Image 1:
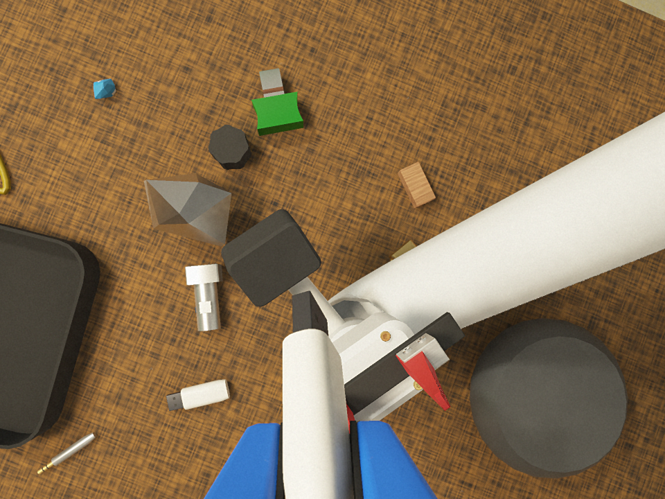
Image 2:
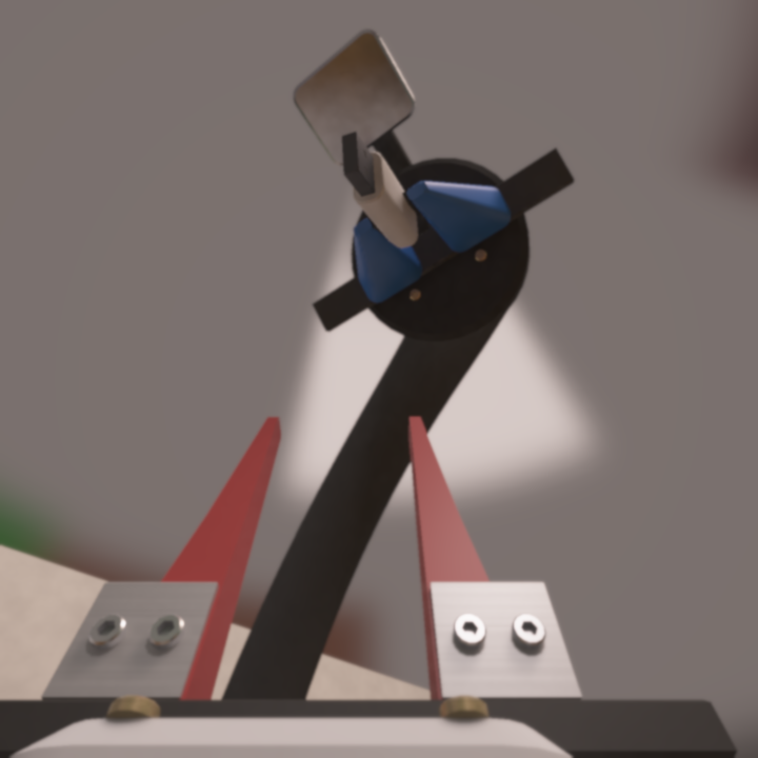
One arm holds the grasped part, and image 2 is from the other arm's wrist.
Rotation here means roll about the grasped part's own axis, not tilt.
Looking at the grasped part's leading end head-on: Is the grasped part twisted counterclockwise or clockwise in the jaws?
clockwise
